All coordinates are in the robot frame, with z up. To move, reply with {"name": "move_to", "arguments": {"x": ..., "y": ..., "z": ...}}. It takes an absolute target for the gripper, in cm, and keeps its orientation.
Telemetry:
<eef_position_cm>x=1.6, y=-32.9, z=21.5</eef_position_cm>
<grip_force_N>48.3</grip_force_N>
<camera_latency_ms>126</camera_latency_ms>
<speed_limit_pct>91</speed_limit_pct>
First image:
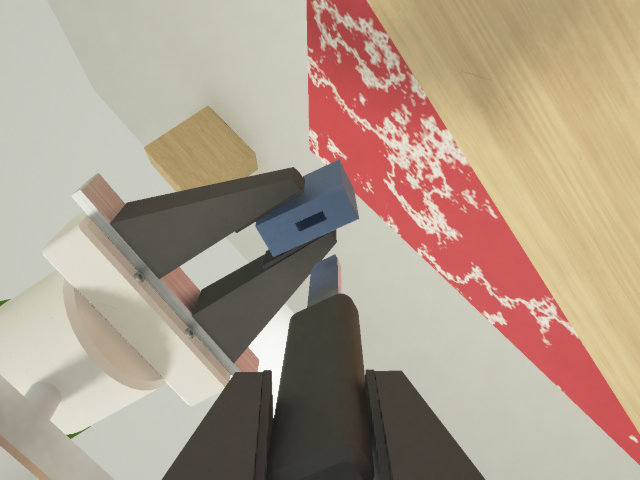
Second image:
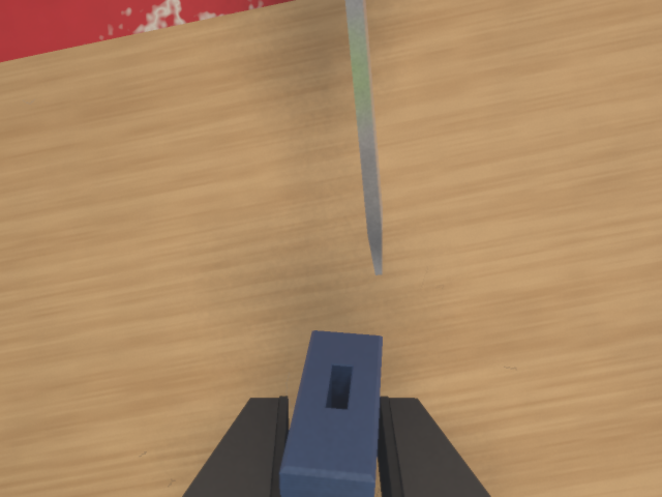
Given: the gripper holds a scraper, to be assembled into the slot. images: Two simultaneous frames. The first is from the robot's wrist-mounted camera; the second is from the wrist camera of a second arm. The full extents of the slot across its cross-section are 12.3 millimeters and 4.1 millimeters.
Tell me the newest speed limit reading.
91%
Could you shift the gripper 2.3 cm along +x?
{"name": "move_to", "arguments": {"x": 3.9, "y": -32.9, "z": 21.5}}
